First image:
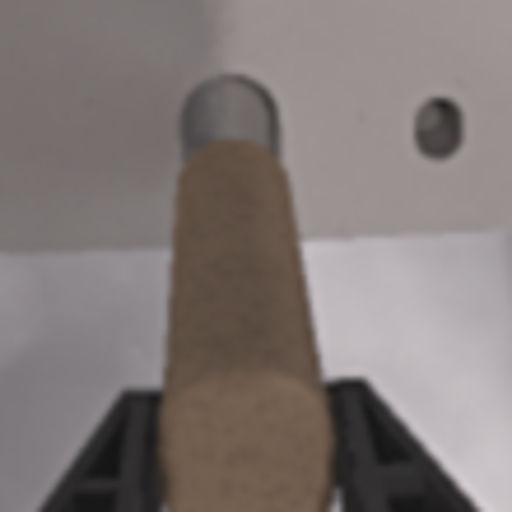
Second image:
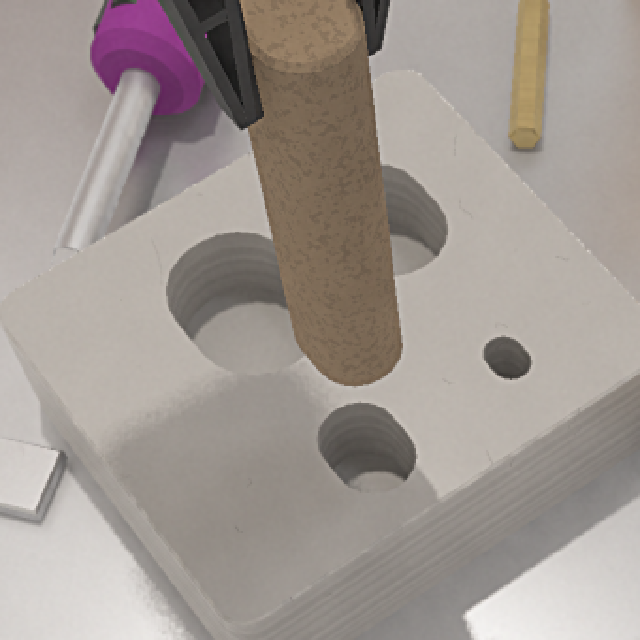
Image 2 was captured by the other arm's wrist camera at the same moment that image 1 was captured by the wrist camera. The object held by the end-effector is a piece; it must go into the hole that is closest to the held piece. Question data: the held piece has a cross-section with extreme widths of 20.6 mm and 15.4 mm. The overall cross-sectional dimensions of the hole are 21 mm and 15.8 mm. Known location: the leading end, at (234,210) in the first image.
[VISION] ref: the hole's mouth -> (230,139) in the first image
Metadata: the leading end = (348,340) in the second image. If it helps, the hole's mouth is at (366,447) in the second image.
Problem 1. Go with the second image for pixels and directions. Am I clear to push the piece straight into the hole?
Yes. It's lined up and straight, so slide it straight in.

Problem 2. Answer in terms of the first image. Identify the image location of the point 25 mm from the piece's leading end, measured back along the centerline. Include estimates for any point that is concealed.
(238,280)

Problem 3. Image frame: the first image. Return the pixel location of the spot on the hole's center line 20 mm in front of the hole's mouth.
(232,178)

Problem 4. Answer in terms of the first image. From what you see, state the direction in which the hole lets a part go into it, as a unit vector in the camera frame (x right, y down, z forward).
[-0.05, -0.35, 0.94]

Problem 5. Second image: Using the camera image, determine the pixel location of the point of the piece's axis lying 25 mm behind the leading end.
(331,243)

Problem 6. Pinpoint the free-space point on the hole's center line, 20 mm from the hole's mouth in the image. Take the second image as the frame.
(356,386)

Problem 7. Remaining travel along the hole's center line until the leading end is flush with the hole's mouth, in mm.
34 mm

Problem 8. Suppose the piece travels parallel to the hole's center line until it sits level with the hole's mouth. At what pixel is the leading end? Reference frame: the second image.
(366,447)

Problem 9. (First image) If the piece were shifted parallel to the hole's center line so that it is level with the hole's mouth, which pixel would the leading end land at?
(230,138)

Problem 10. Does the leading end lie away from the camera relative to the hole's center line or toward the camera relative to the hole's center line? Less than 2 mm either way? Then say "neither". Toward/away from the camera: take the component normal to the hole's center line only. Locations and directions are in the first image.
neither
